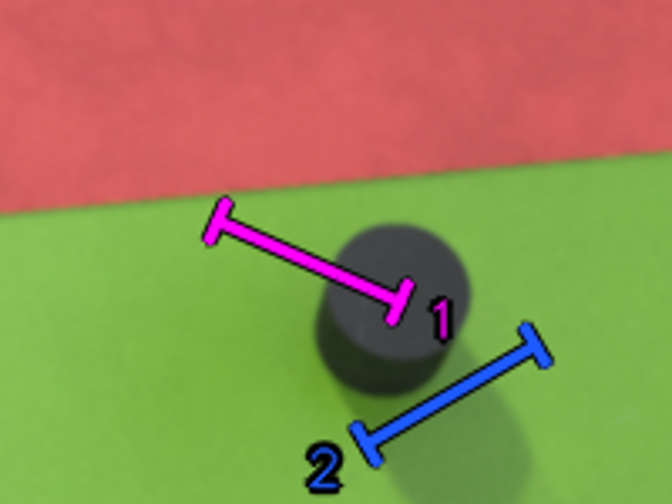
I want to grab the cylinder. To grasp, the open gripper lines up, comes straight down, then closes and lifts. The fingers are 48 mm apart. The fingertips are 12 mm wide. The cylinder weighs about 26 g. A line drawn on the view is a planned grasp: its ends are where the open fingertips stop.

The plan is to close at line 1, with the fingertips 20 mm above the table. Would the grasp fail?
Yes.
